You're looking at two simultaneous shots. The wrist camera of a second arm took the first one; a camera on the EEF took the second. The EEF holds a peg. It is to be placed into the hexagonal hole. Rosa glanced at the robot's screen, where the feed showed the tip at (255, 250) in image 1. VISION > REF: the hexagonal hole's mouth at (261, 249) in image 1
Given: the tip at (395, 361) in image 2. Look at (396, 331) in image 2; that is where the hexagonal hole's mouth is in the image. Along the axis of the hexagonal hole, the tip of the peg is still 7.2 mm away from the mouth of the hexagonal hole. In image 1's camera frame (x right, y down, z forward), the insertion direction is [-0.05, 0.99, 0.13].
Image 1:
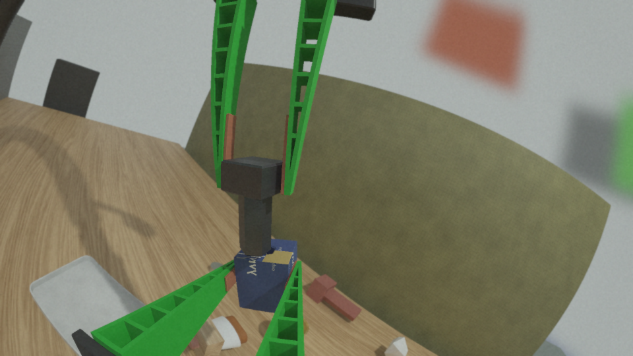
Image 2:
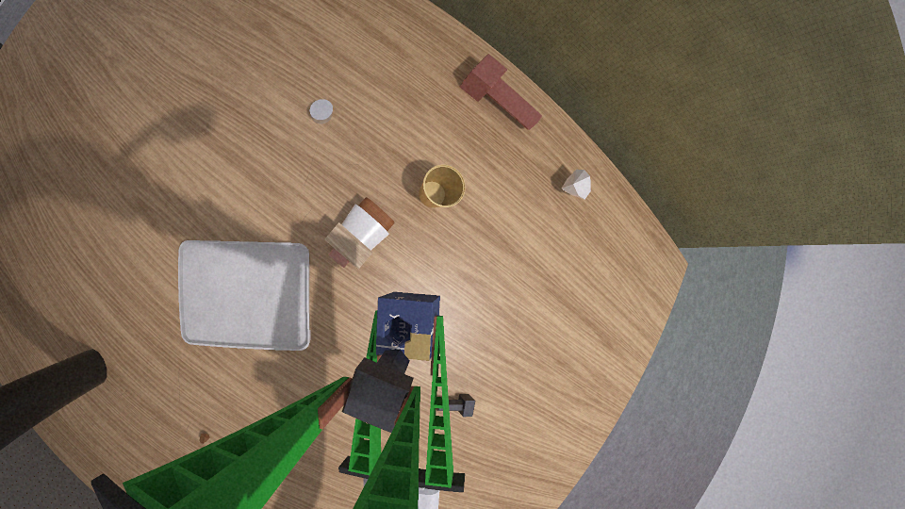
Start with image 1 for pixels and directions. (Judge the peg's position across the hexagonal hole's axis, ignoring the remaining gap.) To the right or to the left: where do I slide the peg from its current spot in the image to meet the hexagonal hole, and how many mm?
To the right, 4.2 mm

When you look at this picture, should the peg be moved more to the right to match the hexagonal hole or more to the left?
right

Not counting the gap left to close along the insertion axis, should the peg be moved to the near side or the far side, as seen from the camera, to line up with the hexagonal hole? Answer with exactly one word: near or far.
far

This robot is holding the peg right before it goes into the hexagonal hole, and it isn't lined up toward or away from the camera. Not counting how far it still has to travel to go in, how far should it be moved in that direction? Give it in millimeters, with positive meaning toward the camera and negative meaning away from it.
-17.1 mm

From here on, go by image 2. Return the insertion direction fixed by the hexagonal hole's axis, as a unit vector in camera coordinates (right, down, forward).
[0.07, 0.01, 1.00]

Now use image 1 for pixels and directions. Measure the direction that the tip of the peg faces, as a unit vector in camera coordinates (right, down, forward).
[-0.09, 0.97, 0.21]

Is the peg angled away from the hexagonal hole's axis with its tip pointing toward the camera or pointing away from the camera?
away

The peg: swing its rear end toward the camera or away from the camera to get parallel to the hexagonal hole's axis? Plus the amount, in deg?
away, 6°

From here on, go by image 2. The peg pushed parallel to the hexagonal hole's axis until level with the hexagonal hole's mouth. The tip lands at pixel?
(398, 358)

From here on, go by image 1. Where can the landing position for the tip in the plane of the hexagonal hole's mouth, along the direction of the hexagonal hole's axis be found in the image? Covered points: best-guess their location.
(255, 260)

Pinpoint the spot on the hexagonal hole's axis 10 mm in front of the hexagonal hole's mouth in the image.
(261, 235)

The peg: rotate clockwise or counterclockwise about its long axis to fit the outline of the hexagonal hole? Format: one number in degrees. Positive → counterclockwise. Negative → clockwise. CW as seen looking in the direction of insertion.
+18

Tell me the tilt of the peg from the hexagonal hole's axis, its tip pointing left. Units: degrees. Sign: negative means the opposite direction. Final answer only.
+1

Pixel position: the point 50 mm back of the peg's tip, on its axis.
(256, 167)

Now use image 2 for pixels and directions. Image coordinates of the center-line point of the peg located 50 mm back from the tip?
(375, 399)

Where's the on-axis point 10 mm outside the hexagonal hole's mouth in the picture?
(392, 335)

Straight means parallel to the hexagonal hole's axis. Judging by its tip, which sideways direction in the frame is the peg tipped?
Left
